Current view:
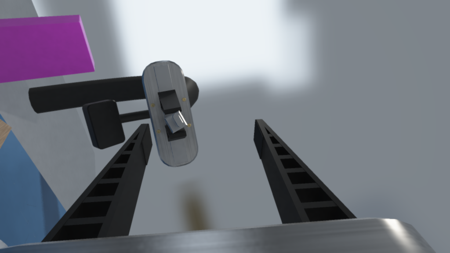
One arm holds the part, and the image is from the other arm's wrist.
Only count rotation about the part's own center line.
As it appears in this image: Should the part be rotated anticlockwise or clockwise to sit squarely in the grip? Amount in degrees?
clockwise, 18 degrees

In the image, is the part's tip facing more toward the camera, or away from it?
toward

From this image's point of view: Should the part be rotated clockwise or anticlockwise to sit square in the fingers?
clockwise
